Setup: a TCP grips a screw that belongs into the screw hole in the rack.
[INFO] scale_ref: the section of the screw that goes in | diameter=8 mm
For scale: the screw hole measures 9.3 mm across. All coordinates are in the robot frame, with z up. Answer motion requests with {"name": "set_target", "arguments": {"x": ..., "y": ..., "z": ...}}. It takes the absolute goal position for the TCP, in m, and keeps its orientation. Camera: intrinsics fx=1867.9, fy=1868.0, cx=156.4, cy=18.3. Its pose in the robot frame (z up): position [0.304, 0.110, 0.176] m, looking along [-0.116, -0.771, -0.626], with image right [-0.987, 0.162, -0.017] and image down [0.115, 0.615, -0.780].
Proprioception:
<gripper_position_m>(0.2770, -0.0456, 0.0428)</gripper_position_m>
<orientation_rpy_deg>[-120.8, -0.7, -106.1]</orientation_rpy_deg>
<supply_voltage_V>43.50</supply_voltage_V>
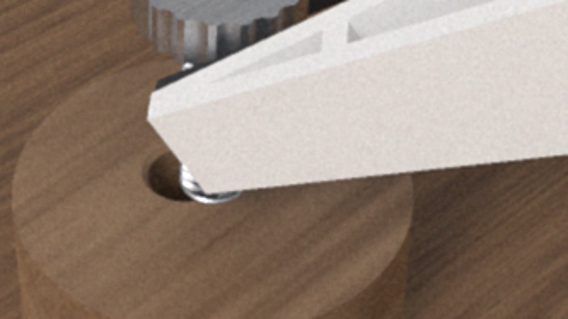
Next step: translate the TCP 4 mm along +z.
{"name": "set_target", "arguments": {"x": 0.2770, "y": -0.0456, "z": 0.0468}}
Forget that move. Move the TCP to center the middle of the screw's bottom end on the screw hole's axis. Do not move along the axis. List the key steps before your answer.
Now at (0.2770, -0.0456, 0.0428)
Move by (0.0019, -0.0082, 0.0000)
x: 0.2770 + 0.0019 = 0.2789
y: -0.0456 - 0.0082 = -0.0538
z: 0.0428 + 0.0000 = 0.0428
=> {"name": "set_target", "arguments": {"x": 0.2789, "y": -0.0538, "z": 0.0428}}
